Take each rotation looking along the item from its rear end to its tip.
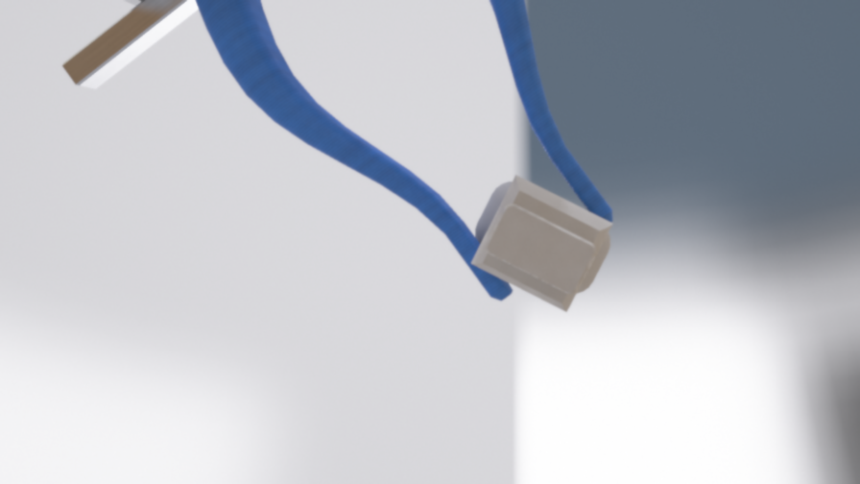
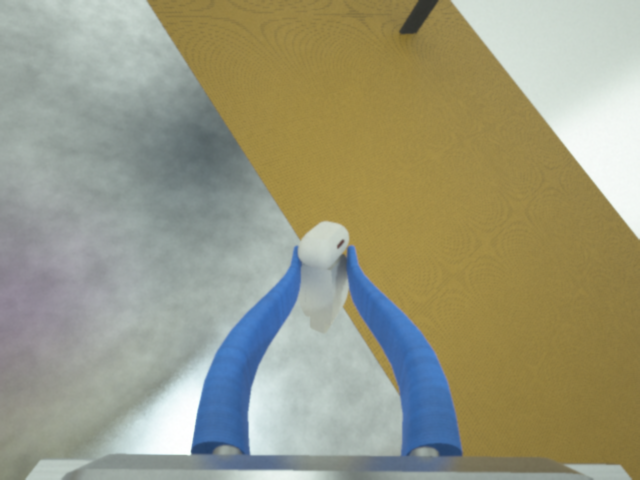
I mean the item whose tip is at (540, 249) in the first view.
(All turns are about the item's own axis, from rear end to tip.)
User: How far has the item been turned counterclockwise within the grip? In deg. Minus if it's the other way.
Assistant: -27
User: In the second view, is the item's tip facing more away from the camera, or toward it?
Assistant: Away
